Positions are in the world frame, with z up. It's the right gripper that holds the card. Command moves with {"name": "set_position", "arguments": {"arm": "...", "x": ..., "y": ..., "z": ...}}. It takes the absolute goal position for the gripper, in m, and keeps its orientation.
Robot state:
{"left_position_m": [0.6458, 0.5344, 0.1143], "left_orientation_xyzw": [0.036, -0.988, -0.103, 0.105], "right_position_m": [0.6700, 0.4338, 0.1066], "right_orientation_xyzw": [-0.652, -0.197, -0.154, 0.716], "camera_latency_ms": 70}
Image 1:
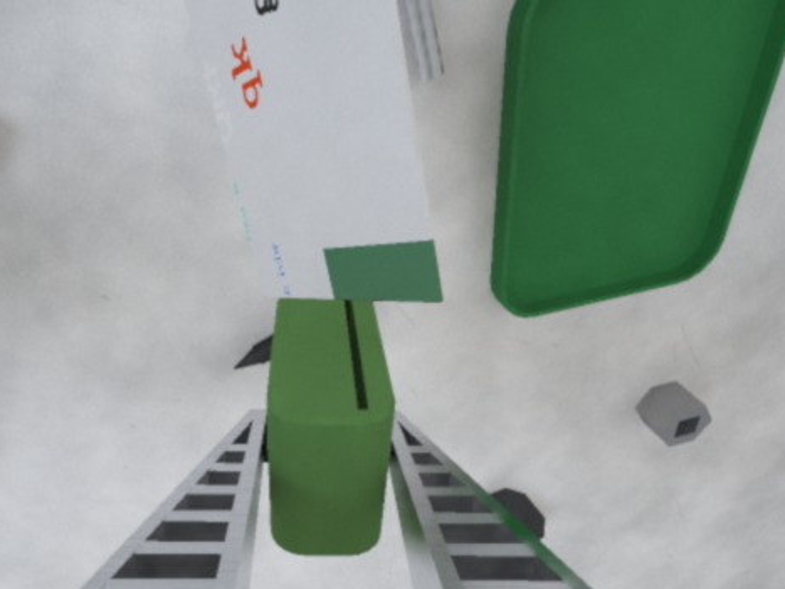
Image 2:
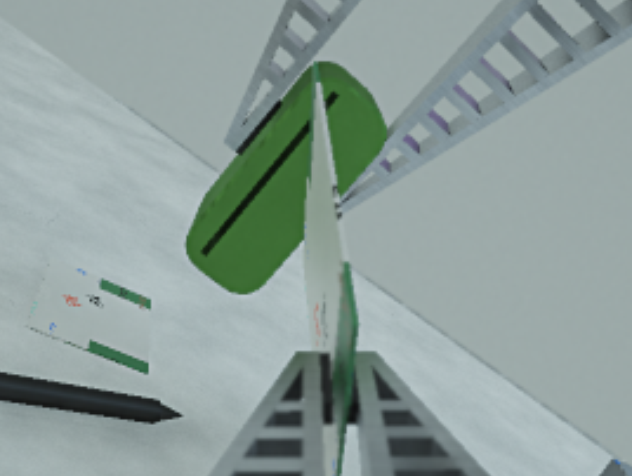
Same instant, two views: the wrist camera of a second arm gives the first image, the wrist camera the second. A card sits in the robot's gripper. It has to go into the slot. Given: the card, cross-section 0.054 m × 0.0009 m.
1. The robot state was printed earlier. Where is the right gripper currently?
[0.6700, 0.4338, 0.1066]

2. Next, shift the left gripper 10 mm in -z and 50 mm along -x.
{"name": "set_position", "arguments": {"arm": "left", "x": 0.5958, "y": 0.5344, "z": 0.1043}}
